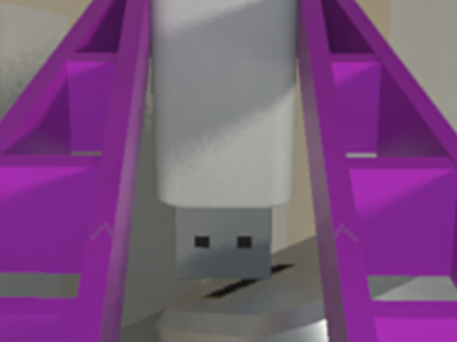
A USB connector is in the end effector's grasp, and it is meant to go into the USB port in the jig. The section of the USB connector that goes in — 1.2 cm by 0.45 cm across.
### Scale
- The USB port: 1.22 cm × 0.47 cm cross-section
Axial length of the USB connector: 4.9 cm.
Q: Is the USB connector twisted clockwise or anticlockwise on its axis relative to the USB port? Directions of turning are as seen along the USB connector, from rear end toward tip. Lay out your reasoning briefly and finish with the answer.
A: Across its tip, its midline runs from (176, 269) to (270, 269)
Matched to the USB port, that would run from (184, 285) to (261, 253)
So it's rolled about 35° clockwise
So: Clockwise
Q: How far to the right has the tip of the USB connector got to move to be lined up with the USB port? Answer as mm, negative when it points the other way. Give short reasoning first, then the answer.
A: Tip at (223, 269), USB port at (249, 281)
Gap along the axis ≈ 2.7 mm
Pushed straight in, it lands at (229, 289)
Its miss has a component of 21.1 px to the left
Scale that way ≈ 7.79 px/mm
Offset = 21.1 / 7.79 = 2.7 mm
So: 2.7
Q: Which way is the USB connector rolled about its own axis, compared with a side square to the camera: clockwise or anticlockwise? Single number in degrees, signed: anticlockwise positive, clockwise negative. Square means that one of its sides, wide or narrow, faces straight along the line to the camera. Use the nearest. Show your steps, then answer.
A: Across its tip, its midline runs from (176, 269) to (270, 269)
Square to the camera, that would run from (176, 269) to (270, 269)
So it's rolled about 0°
So: 0
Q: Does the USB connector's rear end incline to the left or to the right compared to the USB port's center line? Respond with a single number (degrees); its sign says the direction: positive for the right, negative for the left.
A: 15
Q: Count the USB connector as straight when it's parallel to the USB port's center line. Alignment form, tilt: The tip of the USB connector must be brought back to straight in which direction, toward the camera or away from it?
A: The tip must be brought back 27° toward the camera.
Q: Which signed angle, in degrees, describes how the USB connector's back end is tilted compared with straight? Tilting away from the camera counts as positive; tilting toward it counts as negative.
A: -27°
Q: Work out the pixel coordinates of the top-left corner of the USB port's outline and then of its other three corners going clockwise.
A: (201, 297), (277, 264), (296, 264), (219, 298)
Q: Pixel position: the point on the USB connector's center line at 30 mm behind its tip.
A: (223, 59)
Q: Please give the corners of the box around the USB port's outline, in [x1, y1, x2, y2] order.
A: [201, 264, 296, 298]
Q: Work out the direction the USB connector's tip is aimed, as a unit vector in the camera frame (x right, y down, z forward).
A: [0.01, 0.93, 0.38]
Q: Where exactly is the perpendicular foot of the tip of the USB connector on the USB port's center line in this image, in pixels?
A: (242, 260)
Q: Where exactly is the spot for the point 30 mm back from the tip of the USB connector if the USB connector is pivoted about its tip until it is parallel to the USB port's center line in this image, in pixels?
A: (153, 45)
